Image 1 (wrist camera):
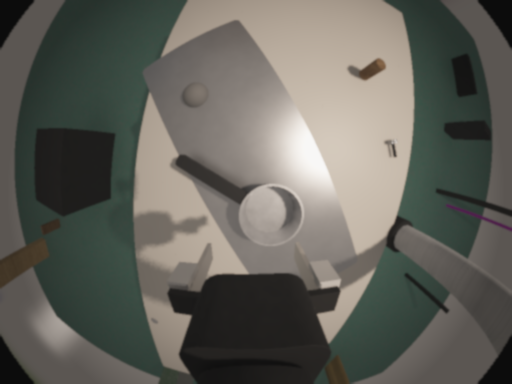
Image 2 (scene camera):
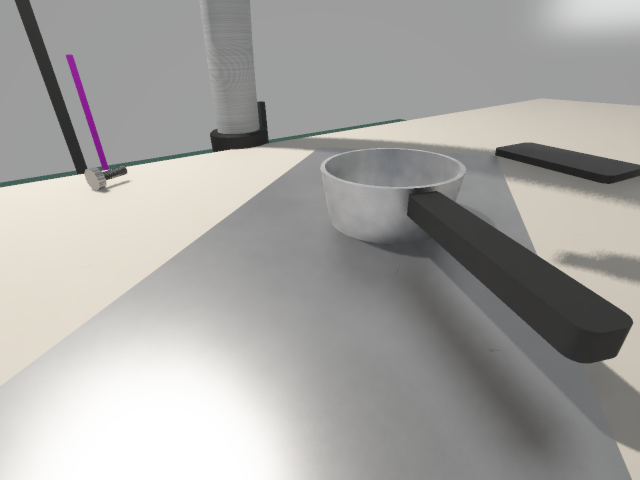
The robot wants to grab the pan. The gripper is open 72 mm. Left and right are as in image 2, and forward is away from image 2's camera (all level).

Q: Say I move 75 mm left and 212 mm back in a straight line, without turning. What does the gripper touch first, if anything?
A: Nothing
